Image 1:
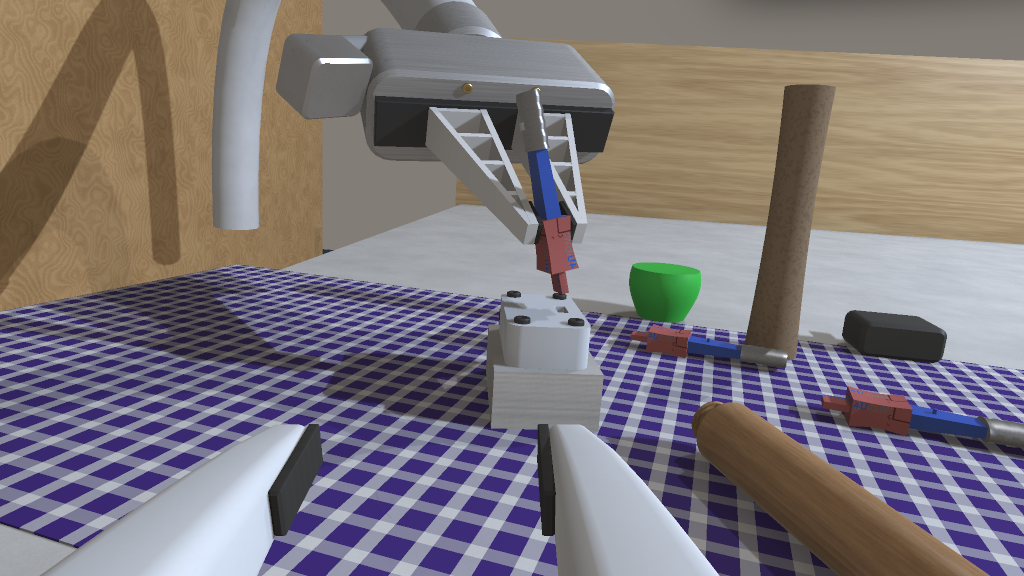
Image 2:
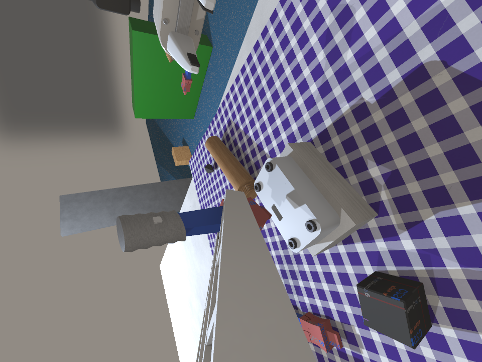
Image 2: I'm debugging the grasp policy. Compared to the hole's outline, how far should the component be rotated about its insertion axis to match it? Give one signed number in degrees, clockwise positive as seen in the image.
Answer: 14.3°
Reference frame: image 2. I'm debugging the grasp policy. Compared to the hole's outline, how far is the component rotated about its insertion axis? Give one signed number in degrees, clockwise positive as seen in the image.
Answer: -14.3°
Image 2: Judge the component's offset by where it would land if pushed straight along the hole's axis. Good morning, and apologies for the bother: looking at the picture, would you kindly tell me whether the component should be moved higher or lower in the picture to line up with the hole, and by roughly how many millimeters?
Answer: Lower, by 1.8 mm
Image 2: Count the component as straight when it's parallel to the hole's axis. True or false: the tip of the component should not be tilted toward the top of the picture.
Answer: False
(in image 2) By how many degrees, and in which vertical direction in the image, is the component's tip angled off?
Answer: 4.7° down
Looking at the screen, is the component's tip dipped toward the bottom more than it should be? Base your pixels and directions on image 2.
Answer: Yes
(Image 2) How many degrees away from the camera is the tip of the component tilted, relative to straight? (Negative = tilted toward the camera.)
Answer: 13.1°
